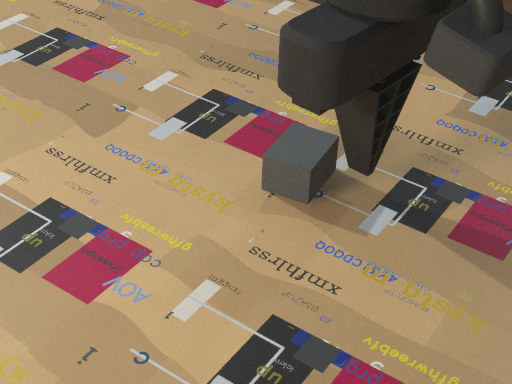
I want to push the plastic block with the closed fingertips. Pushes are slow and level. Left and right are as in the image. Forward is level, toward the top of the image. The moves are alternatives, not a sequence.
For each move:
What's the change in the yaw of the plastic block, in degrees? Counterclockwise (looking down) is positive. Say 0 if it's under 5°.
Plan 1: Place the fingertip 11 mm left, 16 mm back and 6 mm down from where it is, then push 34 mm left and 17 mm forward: -46
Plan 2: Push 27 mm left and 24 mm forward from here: 46
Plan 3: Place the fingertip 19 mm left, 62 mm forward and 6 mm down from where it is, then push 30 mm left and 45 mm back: 34
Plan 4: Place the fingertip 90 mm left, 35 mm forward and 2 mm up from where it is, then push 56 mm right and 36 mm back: 28
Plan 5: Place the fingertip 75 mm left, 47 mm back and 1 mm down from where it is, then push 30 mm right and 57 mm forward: -23
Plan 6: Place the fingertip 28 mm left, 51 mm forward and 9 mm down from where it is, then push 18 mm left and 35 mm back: 29
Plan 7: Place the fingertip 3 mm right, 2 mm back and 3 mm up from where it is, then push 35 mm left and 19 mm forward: 43
